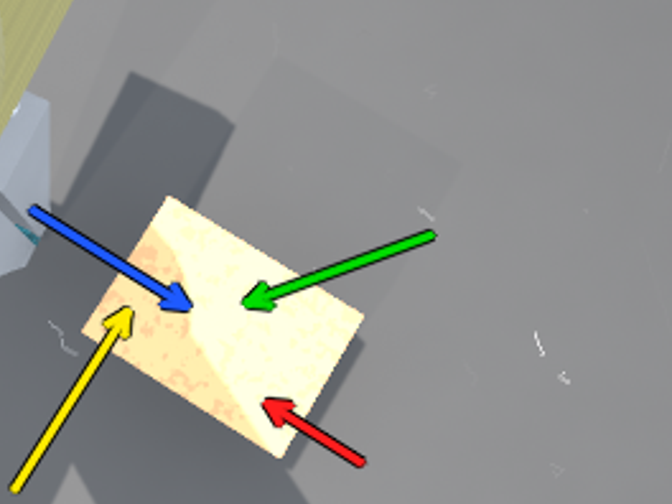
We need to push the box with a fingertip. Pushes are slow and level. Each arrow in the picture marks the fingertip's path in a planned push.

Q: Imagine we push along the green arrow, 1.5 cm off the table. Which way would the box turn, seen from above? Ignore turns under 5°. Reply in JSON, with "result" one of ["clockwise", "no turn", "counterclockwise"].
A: {"result": "no turn"}
